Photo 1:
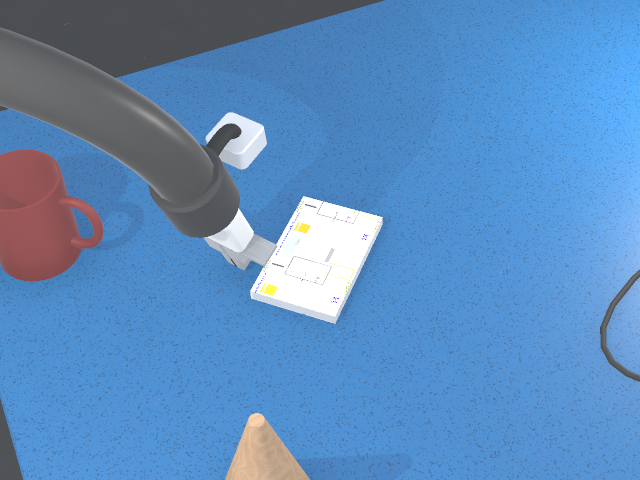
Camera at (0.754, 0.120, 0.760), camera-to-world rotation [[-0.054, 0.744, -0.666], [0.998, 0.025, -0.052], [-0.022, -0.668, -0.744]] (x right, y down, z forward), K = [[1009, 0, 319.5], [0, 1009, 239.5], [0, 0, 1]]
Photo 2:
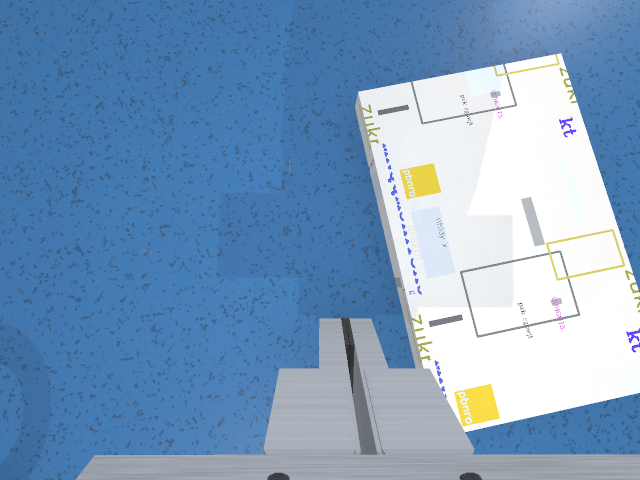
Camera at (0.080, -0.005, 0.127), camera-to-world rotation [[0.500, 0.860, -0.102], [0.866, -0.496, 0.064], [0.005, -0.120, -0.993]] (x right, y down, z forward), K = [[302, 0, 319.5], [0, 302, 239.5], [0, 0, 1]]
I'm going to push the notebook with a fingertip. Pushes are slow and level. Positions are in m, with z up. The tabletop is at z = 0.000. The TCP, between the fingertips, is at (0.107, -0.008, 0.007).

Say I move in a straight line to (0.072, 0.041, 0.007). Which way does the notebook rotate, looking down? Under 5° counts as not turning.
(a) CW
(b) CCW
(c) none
a
